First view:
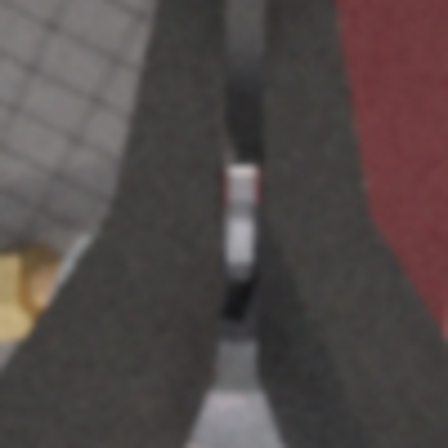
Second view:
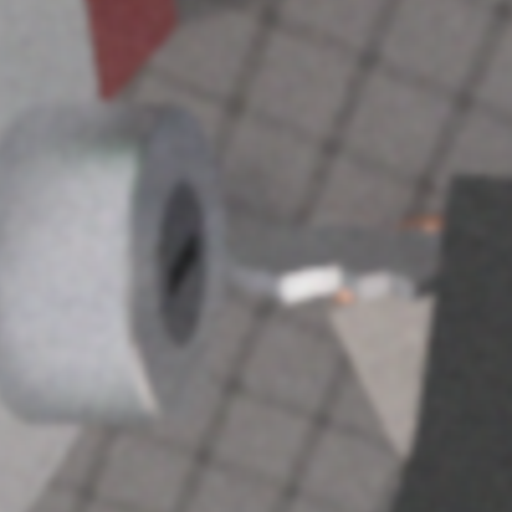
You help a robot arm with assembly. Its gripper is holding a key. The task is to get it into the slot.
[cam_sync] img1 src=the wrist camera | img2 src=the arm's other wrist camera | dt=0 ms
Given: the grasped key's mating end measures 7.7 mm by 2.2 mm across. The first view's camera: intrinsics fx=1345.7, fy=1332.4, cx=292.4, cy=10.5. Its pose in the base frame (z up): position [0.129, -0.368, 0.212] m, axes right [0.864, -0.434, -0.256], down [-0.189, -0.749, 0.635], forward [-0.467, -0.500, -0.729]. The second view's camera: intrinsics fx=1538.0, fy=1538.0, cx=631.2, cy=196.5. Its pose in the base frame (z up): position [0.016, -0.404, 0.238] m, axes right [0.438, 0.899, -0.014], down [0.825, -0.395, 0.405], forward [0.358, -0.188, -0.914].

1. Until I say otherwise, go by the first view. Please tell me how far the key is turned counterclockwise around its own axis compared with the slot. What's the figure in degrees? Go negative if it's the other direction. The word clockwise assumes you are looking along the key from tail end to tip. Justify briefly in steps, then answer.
Across its tip, its midline runs from (229, 269) to (249, 270)
Matched to the slot, that would run from (229, 267) to (249, 272)
So it's rolled about 15° counterclockwise
Answer: +15
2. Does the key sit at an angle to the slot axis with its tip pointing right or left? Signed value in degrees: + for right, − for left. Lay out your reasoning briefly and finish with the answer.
Tip at (239, 270)
30 mm back along its center line: (244, 63)
If it were straight, that would be at (225, 68)
The difference has a component of 19.2 px right
At about 10.73 px/mm, that's 19.2 / 10.73 = 1.8 mm
Its tail end leans asin(1.8 / 30) = 3° that way, so its tip points left
Answer: -3
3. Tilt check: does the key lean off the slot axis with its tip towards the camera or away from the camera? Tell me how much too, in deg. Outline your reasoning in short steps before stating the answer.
Tip at (239, 270)
30 mm back along its center line: (244, 63)
If it were straight, that would be at (225, 68)
The difference has a component of 4.3 px away from the camera
At about 7.25 px/mm, that's 4.3 / 7.25 = 0.6 mm
Its tail end leans asin(0.6 / 30) = 1° that way, so its tip points towards the camera
Answer: towards, 1°
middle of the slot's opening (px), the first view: (241, 291)
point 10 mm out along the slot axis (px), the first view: (237, 233)
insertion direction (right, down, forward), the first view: [0.02, 0.76, 0.65]
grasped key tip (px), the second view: (229, 262)
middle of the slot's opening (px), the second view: (182, 263)
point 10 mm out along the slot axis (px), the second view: (304, 263)
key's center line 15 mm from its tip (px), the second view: (413, 268)
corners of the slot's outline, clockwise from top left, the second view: (194, 227), (198, 256), (170, 301), (166, 271)
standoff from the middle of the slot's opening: 3.8 mm
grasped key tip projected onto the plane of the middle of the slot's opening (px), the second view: (182, 262)
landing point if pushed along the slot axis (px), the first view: (240, 291)
